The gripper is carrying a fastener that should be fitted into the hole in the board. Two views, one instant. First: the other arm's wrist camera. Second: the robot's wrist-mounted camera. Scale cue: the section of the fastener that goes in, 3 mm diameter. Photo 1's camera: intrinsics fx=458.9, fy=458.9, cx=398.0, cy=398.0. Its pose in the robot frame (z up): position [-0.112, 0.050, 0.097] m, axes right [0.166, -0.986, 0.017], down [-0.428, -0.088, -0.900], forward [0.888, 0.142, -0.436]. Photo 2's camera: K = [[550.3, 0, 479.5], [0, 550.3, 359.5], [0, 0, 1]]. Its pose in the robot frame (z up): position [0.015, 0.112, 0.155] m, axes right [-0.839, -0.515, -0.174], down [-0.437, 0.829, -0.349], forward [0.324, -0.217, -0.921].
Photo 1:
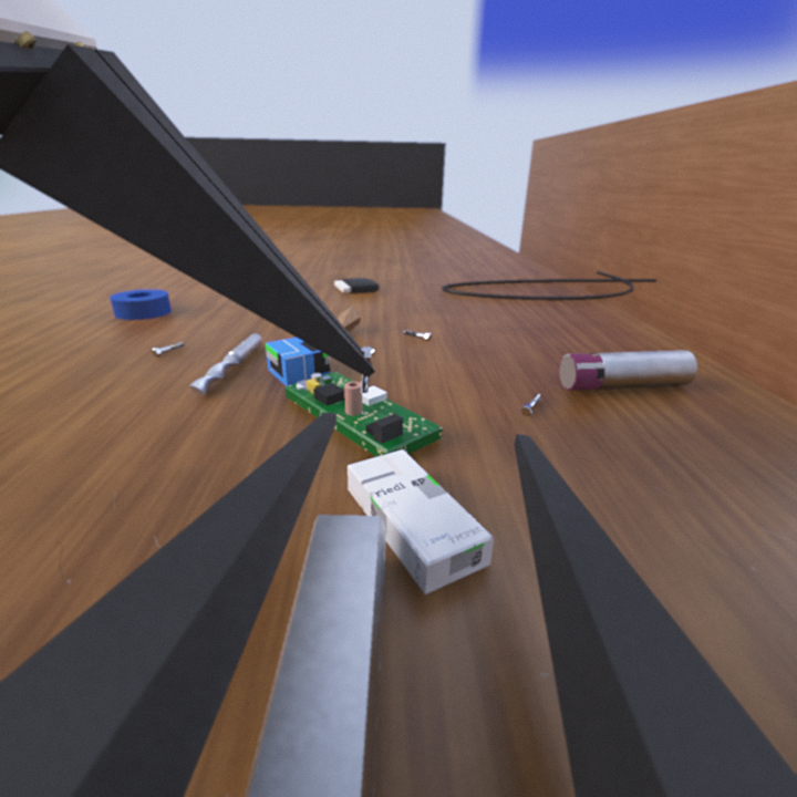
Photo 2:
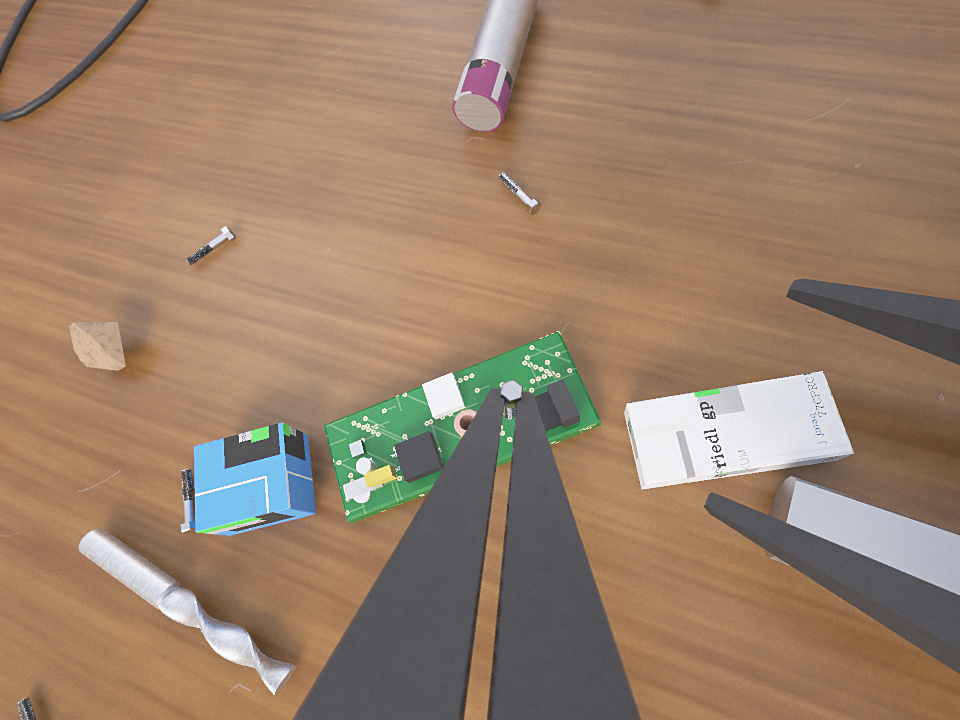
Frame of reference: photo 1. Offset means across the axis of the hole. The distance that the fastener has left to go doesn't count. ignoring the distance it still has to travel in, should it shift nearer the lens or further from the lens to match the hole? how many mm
further from the lens, 10.3 mm
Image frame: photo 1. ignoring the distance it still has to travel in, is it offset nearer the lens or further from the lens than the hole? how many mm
nearer the lens, 10.3 mm
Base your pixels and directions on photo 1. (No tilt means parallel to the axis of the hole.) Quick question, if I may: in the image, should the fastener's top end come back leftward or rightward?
It should come back 4° leftward.
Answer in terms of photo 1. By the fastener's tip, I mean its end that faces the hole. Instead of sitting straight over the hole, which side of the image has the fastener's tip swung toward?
Left
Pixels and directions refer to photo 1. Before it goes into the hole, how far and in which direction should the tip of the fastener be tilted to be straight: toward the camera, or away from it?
8° toward the camera
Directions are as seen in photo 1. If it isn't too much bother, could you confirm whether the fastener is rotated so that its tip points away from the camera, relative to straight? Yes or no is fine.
Yes
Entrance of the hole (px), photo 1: (353, 384)
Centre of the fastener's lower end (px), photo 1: (364, 391)
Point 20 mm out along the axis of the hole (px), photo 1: (352, 338)
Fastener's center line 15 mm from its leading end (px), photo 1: (366, 358)
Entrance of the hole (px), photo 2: (467, 422)
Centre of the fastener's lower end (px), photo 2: (509, 414)
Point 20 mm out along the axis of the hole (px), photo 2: (449, 400)
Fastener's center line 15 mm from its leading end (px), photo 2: (511, 395)
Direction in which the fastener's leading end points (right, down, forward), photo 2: [0.02, 0.37, 0.93]
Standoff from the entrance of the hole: 1.5 mm
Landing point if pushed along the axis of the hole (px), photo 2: (510, 415)
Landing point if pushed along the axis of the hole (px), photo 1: (364, 395)
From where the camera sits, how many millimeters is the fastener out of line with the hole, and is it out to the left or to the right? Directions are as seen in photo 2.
11.1 mm, to the right
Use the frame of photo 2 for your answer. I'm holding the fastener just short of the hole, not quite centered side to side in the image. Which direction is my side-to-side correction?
Leftward.
